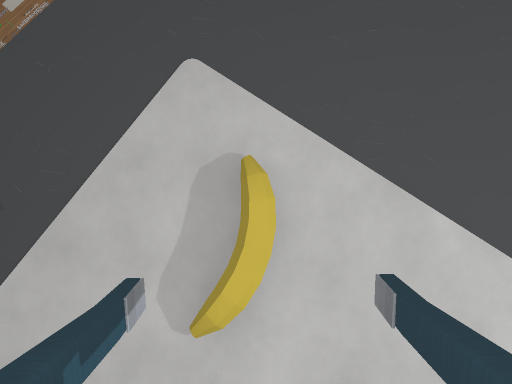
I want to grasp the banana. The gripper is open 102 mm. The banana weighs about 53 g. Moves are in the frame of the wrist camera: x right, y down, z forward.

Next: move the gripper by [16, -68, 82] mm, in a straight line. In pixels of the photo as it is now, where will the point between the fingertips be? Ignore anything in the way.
[281, 157]

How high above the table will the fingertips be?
45 mm

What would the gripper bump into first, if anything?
Nothing

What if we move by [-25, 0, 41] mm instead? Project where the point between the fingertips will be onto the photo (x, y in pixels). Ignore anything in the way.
[215, 269]

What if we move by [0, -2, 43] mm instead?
[258, 264]

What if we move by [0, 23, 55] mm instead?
[258, 301]

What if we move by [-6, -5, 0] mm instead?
[246, 279]

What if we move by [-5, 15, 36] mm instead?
[250, 298]

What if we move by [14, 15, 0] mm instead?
[290, 323]

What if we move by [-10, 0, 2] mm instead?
[236, 289]

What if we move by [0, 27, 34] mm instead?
[259, 321]
